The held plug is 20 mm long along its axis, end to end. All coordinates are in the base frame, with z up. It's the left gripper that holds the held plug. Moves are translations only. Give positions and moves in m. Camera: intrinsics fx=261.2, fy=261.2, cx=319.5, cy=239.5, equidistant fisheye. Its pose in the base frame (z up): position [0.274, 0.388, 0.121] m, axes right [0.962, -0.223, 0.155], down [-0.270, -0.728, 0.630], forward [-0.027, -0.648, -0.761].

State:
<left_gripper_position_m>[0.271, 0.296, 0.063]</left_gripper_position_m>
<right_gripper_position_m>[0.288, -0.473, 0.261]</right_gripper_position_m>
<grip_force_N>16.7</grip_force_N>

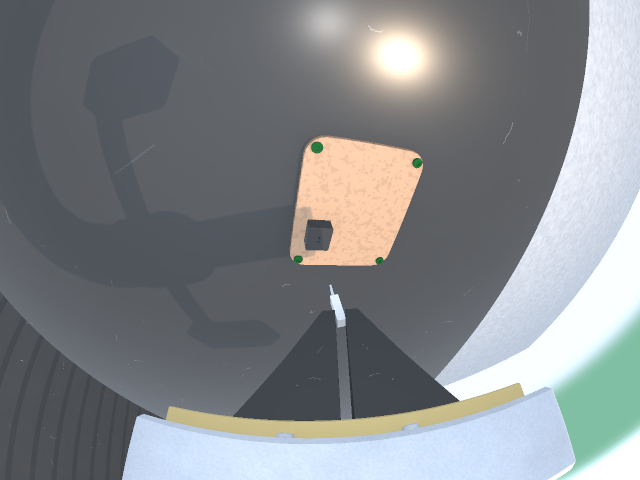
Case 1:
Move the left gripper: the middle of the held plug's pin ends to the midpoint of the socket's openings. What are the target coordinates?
[0.271, 0.296, 0.029]
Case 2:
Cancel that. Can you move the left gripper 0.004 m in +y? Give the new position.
[0.271, 0.300, 0.063]
